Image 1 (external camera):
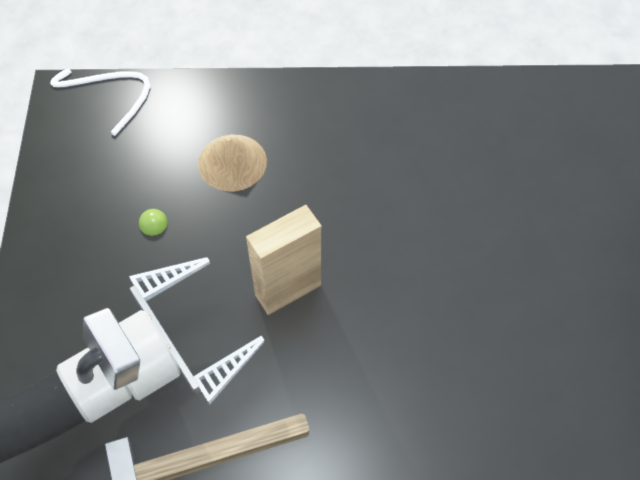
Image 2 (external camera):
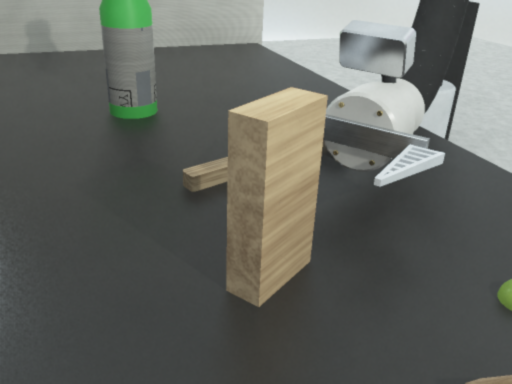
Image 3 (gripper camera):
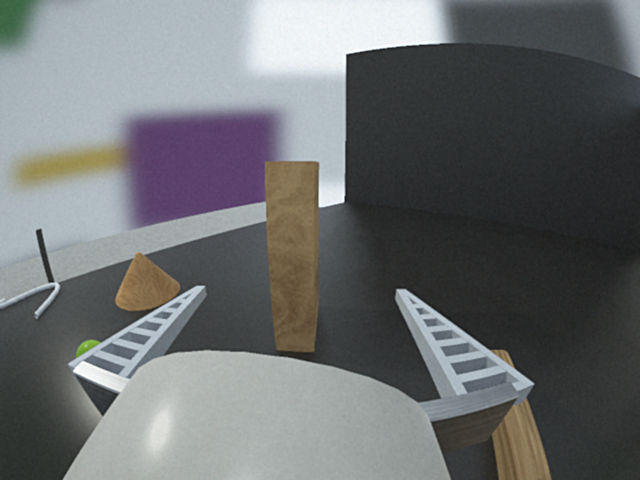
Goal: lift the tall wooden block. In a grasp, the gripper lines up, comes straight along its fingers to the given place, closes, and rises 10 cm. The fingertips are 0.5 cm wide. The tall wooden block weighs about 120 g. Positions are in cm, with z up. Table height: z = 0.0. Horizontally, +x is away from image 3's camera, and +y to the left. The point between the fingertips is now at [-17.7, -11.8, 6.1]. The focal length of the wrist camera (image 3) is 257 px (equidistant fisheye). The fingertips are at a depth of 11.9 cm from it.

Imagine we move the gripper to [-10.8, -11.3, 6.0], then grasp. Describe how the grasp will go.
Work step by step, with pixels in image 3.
Open fingertips: [236, 249] and [364, 251]
Their height above the table: 6.0 cm
Way in: clear.
The fingers overlap it by 3.9 cm from their tips.
Width at the pads: 2.6 cm
Once gripped, the pads press on it head-on.
Weight: about 120 g
Center of mass: [297, 252]
The pads can hold that.
Answer: It's held firmly, and lifts cleanly.

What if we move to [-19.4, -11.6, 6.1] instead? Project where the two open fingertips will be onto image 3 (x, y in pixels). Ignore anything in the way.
[187, 308] and [402, 314]

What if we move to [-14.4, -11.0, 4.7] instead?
[217, 285] and [366, 289]

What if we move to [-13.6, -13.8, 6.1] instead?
[260, 262] and [408, 263]

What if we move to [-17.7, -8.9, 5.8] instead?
[161, 292] and [337, 301]

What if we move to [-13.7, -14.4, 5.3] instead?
[271, 276] and [416, 276]

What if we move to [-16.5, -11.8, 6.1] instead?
[214, 280] and [390, 283]

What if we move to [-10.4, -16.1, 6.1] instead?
[301, 247] and [423, 247]

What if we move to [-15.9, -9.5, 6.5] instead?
[182, 268] and [346, 273]
